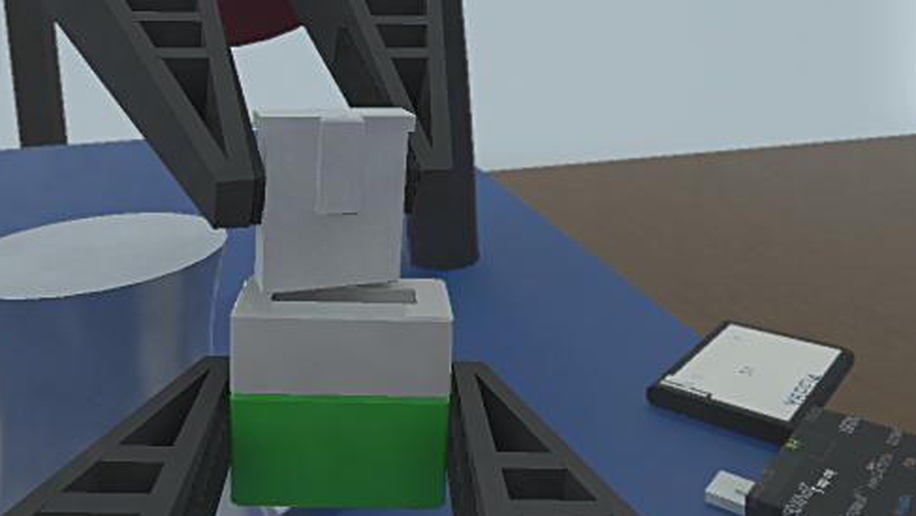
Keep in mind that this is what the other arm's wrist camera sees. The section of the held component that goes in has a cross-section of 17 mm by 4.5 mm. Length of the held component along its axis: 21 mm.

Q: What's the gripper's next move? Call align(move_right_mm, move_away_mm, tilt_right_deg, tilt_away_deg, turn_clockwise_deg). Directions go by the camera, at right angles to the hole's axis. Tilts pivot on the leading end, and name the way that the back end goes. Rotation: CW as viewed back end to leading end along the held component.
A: align(2.1, -1.4, -1, 2, 20)
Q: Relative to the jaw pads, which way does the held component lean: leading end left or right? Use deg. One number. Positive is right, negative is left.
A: -1.0
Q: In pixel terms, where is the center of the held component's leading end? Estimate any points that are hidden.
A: (327, 282)
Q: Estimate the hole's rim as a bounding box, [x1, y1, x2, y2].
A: [270, 286, 416, 303]
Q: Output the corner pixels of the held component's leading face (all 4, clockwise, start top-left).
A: (254, 281), (386, 269), (399, 283), (262, 295)
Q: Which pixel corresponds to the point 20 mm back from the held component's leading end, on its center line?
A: (334, 121)
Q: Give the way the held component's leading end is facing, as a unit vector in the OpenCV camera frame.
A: [-0.06, 0.99, 0.16]
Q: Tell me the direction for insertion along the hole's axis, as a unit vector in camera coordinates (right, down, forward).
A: [-0.03, 0.99, 0.14]
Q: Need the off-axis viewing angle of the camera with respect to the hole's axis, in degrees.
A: 68.6°
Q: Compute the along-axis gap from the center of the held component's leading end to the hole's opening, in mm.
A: 1.0 mm
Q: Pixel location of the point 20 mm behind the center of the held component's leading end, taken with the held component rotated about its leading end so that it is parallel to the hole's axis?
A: (330, 120)
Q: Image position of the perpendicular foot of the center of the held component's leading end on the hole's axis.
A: (344, 286)
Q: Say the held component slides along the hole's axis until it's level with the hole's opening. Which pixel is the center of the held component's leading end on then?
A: (327, 290)
